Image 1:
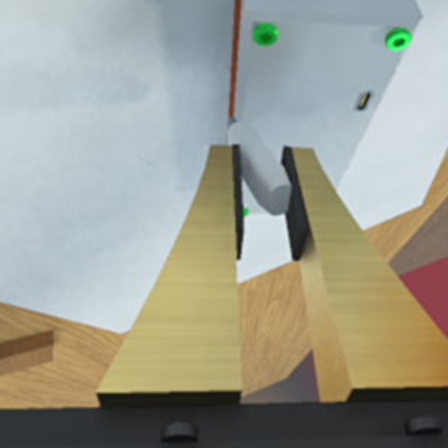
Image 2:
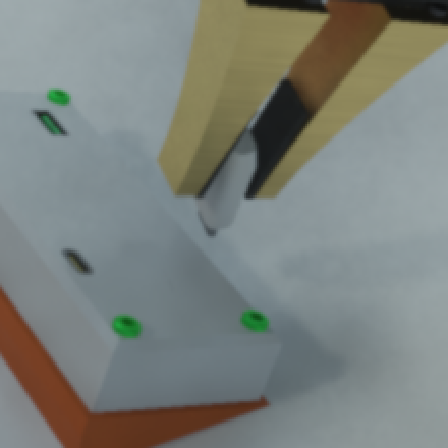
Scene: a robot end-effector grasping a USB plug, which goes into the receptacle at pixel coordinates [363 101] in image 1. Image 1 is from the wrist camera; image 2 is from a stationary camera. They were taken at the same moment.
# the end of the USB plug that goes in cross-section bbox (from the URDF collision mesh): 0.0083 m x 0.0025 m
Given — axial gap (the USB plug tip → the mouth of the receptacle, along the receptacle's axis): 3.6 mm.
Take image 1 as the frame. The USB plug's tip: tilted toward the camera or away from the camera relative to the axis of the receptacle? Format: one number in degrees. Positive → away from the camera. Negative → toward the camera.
17
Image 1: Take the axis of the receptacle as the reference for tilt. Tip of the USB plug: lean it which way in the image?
Right
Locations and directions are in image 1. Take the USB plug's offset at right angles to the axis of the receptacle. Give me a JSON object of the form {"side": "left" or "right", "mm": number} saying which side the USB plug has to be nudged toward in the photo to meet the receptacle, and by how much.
{"side": "right", "mm": 42.1}
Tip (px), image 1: (231, 127)
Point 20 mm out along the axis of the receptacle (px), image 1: (378, 155)
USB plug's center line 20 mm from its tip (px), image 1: (255, 163)
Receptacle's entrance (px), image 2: (77, 261)
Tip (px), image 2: (206, 223)
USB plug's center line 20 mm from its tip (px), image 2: (224, 177)
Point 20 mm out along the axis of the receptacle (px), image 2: (103, 187)
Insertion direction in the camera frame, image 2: [-0.30, 0.84, 0.45]
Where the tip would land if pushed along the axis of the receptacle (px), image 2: (201, 236)
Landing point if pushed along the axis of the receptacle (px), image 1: (231, 118)
